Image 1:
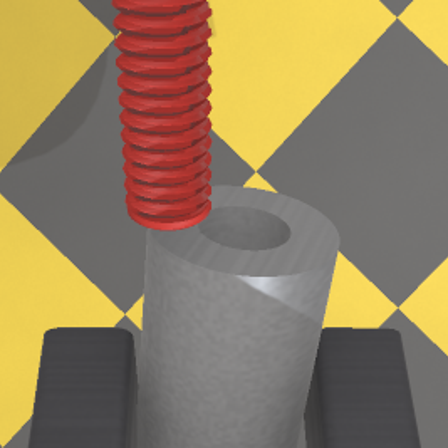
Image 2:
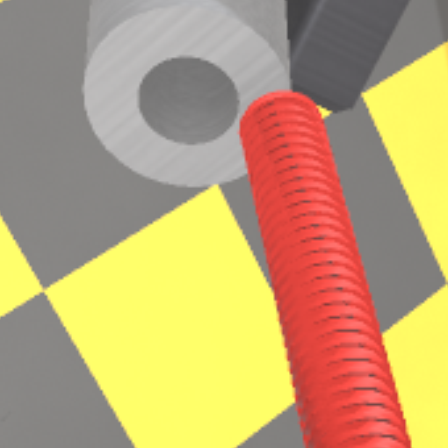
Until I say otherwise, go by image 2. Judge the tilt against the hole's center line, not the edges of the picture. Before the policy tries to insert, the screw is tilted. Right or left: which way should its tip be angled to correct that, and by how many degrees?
Right, 6 degrees

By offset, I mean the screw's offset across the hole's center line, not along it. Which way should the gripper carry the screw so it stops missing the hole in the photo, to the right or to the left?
It should carry it to the left.

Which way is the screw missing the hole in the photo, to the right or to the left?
It's missing it to the right.

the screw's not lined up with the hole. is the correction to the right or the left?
to the left
